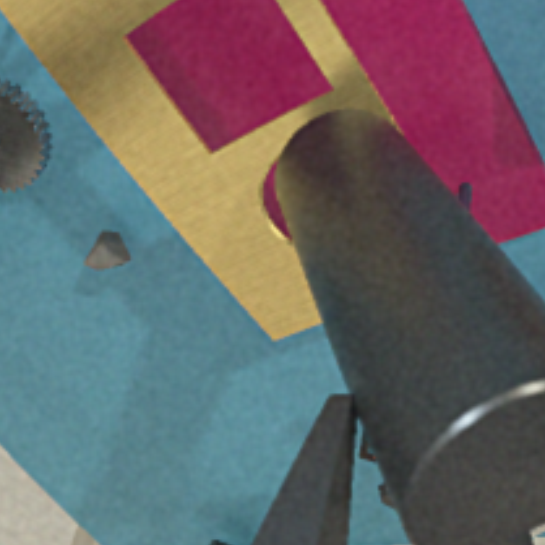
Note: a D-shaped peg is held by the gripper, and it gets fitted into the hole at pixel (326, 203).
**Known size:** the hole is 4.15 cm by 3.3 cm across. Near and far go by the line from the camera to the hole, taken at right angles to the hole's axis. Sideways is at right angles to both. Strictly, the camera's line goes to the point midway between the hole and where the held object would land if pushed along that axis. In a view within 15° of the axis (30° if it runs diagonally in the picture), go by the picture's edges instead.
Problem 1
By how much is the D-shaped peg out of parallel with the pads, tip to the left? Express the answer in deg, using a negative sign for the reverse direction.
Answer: 24
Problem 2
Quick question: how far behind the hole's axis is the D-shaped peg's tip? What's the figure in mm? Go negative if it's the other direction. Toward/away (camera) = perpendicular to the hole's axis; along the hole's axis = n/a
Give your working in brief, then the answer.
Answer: Tip at (343, 174), hole at (326, 203)
Gap along the axis ≈ 9.8 mm
Pushed straight in, it lands at (349, 156)
Its miss has a component of 52.3 px toward the viewer
Scale that way ≈ 2.74 px/mm
Offset = 52.3 / 2.74 = 19.1 mm
So: -19.1
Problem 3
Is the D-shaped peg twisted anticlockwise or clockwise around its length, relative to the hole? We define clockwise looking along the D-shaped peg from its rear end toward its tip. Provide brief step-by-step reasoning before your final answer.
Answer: Across its tip, its midline runs from (278, 191) to (407, 159)
Matched to the hole, that would run from (288, 213) to (399, 137)
So it's rolled about 23° clockwise
So: Clockwise
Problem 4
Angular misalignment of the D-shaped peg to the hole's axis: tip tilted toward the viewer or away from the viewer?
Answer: Away
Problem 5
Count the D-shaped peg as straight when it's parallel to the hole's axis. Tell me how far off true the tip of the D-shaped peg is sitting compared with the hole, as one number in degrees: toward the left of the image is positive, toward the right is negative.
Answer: 18°
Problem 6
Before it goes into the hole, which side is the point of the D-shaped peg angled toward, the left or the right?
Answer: It's angled toward the left.
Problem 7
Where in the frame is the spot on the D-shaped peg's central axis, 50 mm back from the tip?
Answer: (390, 255)
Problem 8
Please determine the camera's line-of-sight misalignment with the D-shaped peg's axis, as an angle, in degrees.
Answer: 25°
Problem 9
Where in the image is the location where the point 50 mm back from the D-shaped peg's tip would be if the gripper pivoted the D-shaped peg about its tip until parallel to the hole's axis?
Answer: (304, 291)
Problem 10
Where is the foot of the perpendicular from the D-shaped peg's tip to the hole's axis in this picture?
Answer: (319, 222)
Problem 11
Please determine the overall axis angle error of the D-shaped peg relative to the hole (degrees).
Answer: 25°
